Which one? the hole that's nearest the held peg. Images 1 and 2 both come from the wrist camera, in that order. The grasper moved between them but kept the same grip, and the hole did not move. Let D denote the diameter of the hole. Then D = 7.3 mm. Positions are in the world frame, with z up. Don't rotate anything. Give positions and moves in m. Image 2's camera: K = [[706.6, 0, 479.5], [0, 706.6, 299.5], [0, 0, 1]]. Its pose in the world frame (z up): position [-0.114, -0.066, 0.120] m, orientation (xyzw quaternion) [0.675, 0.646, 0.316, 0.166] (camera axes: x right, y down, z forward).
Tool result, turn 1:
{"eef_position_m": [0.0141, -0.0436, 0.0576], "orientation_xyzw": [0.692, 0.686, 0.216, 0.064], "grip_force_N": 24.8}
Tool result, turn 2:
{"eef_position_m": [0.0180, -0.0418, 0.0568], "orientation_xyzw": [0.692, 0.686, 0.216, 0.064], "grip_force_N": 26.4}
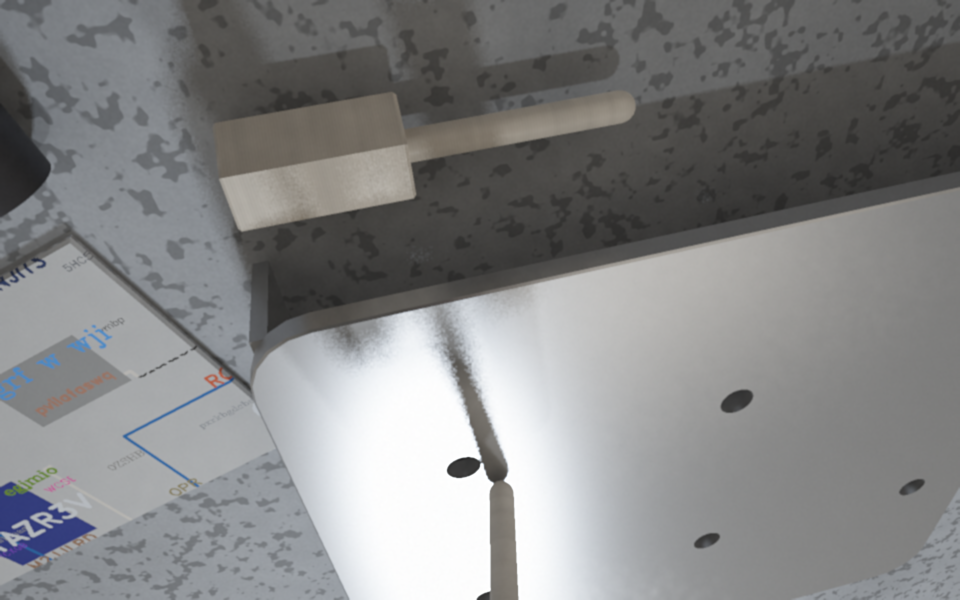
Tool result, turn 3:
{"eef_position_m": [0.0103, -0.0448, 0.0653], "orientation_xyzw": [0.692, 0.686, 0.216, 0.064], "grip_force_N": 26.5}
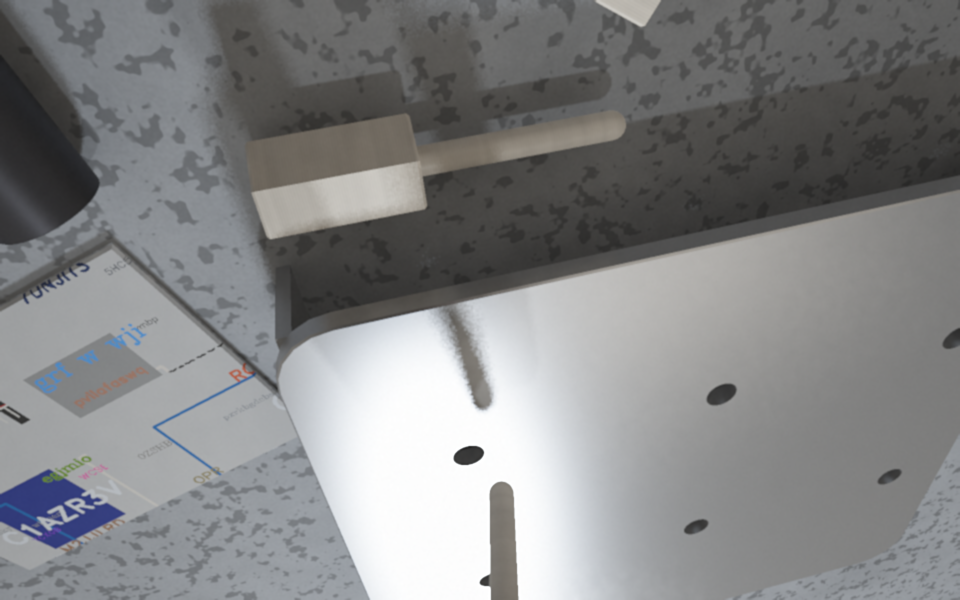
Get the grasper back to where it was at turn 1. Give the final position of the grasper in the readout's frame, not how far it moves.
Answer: [0.0141, -0.0436, 0.0576]
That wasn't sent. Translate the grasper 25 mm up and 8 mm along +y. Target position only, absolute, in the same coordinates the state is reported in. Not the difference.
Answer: [0.0103, -0.0368, 0.0903]
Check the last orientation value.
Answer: [0.692, 0.686, 0.216, 0.064]
